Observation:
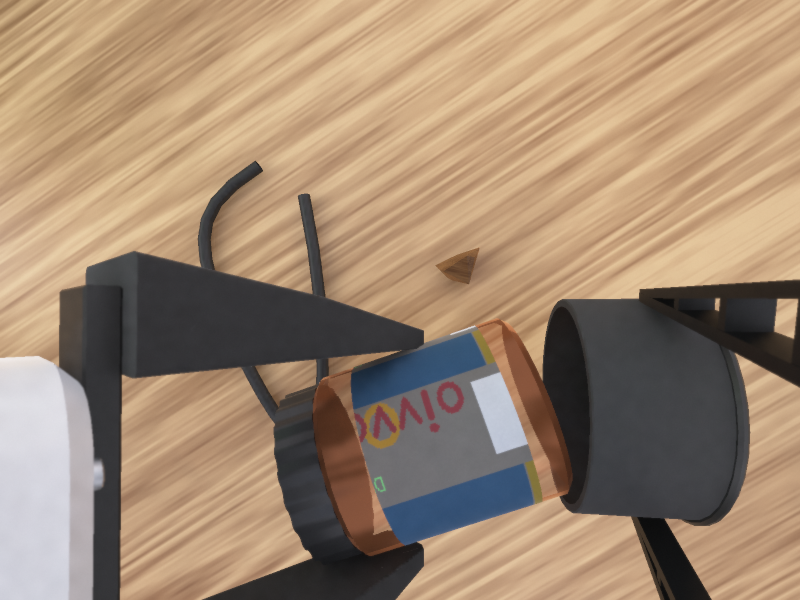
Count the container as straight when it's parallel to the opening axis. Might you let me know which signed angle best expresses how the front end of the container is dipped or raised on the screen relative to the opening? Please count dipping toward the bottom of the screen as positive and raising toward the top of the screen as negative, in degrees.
-20°
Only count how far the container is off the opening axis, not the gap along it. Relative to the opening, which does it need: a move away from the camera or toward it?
away
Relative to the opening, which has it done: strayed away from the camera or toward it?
toward
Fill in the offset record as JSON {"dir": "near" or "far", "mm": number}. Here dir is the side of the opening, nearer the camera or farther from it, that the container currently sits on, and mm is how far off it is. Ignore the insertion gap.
{"dir": "near", "mm": 2.9}
